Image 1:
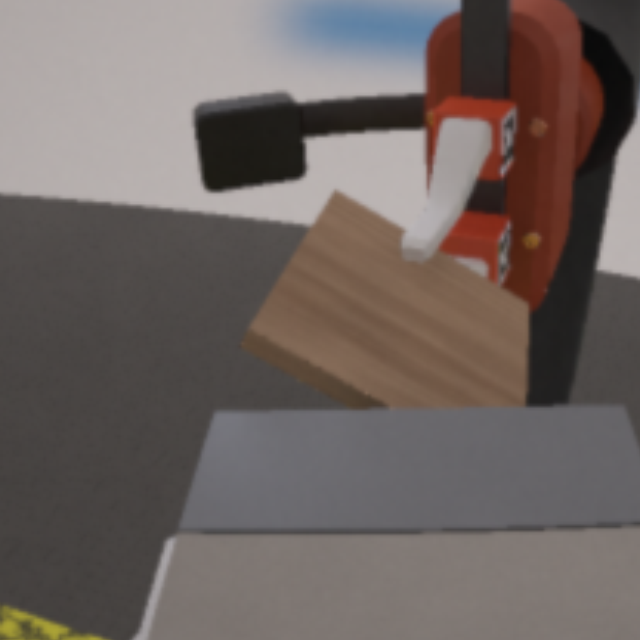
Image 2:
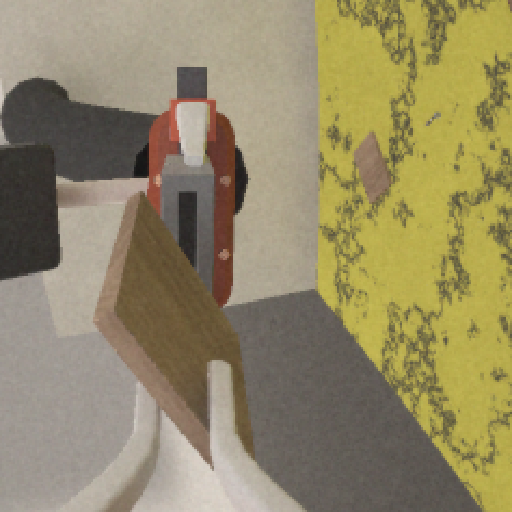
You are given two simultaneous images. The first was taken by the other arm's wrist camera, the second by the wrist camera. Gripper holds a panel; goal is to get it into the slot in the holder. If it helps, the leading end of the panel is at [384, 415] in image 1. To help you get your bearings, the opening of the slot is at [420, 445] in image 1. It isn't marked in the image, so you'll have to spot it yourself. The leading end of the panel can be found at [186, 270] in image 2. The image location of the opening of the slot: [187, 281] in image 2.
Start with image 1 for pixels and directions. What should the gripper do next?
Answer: Swing the panel's rear end 8° left, pivoting on its leading end. Turn it 31° clockwise, as seen from its rear end. Move the panel 5.8 mm right. Then slide it straight in.
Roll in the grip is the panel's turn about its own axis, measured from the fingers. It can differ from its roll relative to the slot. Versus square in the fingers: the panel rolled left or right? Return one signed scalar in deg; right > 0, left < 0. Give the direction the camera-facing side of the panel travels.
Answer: +31
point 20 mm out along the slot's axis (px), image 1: [418, 373]
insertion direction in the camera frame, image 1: [0.01, 0.59, -0.81]
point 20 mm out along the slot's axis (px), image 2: [187, 307]
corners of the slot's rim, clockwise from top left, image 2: [178, 192], [196, 192], [195, 362], [178, 362]
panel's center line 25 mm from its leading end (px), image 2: [186, 317]
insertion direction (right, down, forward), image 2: [0.04, -0.29, 0.96]
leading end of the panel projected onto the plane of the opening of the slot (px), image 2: [186, 262]
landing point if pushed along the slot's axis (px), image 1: [383, 444]
